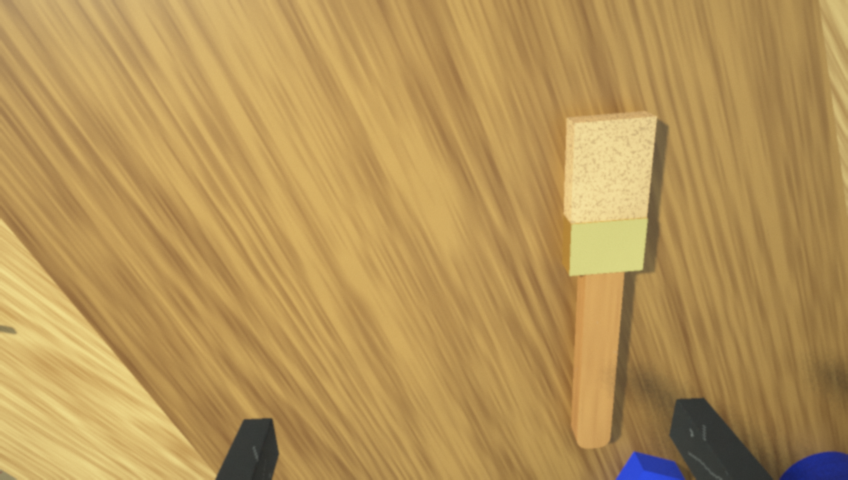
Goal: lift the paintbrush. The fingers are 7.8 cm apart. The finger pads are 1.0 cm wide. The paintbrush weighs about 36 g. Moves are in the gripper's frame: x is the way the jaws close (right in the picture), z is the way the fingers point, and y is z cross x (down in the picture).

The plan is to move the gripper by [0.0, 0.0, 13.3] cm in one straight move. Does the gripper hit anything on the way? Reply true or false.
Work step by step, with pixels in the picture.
Path of the gripper's tip: [475, 427] to [438, 199]
Height above the table: 15.2 cm to 1.9 cm
Nothing is in the way.
Answer: false

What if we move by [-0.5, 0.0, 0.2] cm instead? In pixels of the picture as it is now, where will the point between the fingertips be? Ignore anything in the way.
[447, 422]
